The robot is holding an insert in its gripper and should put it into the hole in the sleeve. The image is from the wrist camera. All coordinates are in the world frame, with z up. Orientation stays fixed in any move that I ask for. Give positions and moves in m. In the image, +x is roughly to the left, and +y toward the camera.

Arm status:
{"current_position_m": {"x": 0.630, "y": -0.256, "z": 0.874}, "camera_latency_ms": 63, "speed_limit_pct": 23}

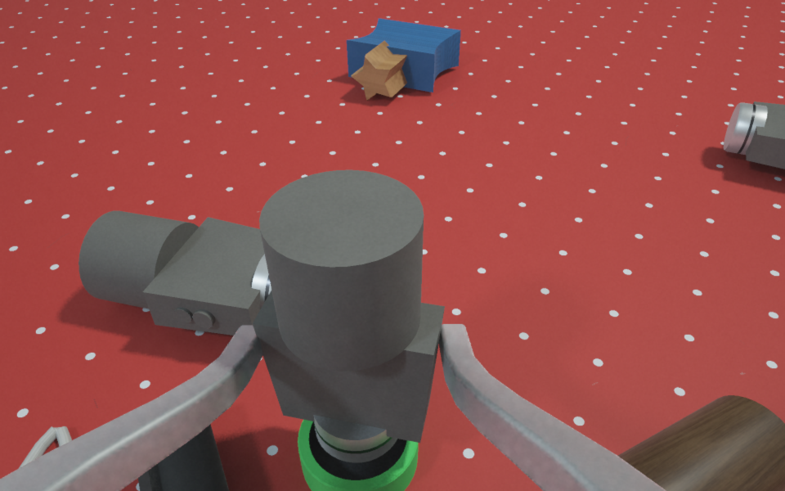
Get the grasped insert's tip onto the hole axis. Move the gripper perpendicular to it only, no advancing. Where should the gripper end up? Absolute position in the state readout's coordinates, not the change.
{"x": 0.630, "y": -0.254, "z": 0.874}
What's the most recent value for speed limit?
23%
